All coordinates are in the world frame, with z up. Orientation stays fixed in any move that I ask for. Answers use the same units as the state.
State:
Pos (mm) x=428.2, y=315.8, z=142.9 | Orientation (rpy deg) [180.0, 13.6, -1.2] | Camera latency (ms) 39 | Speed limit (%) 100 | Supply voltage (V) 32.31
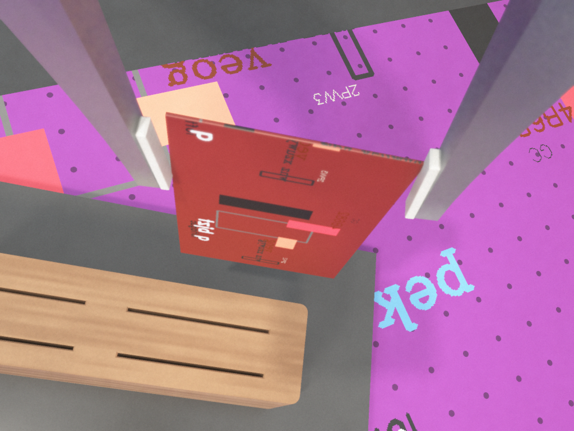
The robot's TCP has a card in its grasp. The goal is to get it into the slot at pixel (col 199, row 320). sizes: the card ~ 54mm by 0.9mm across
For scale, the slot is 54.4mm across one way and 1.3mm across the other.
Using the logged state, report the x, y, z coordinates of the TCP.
x=428.2, y=315.8, z=142.9
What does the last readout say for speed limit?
100%
